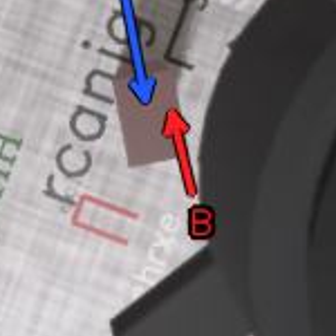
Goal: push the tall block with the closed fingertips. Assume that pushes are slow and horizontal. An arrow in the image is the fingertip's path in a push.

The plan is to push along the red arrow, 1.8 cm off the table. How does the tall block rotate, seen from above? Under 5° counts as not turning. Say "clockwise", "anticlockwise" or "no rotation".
anticlockwise
